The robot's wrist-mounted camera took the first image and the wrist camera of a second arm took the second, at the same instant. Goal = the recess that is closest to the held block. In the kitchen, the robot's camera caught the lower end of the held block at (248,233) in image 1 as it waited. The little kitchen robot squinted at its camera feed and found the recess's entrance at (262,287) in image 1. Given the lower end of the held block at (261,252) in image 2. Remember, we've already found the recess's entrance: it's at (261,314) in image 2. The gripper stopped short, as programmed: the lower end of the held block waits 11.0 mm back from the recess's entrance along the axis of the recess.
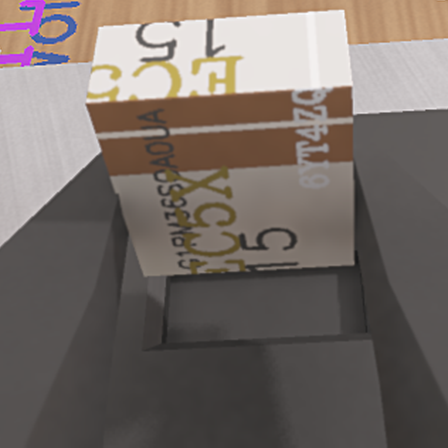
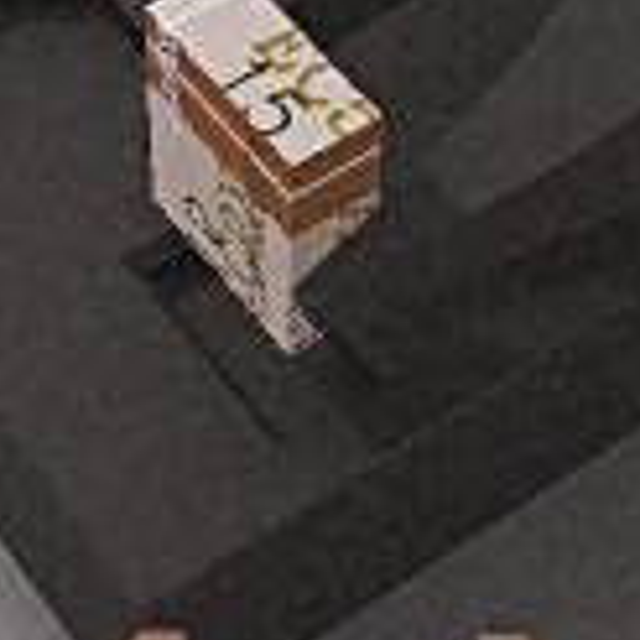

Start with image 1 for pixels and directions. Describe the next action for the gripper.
It's lined up and straight, so guide it straight in.

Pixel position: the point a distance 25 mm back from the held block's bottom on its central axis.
(222,75)

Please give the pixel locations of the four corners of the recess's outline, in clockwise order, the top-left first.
(165,252), (359,242), (367,325), (158,335)

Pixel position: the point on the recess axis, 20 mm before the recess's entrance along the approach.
(246,186)

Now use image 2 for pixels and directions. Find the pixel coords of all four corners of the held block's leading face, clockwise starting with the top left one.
(153,199), (236,154), (373,306), (289,356)

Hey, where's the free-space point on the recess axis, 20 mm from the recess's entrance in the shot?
(260,187)

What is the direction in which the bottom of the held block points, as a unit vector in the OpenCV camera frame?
[-0.02, 0.72, 0.70]

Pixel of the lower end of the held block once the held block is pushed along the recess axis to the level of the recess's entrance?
(261,320)

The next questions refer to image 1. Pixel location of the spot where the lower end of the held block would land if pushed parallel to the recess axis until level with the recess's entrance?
(257,285)
